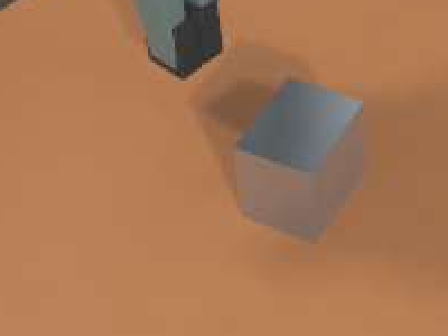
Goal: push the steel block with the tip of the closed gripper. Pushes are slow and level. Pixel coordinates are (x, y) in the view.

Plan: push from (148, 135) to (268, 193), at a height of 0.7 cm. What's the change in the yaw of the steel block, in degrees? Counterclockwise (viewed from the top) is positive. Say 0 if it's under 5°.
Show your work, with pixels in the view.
In the view, it goes mostly right.
The center of mass is at (302, 159). Projected to the push's height, it's at (303, 176).
The push's line passes below the center of mass.
Pushing right, below the center of mass, turns it counterclockwise.
Answer: 24
